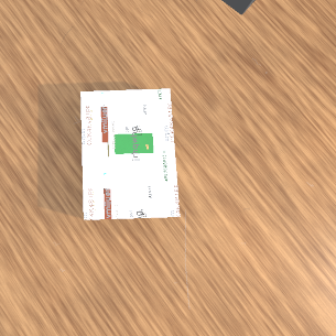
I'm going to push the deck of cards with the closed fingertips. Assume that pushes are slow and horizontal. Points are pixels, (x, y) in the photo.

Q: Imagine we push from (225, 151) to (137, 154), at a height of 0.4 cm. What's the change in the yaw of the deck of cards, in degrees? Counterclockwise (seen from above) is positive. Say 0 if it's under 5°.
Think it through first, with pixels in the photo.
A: In the photo, it goes mostly left.
The center of mass is at (127, 154).
The push's line passes through the center of mass.
Pushing left, through the center of mass, slides it with almost no turn.
Answer: 0
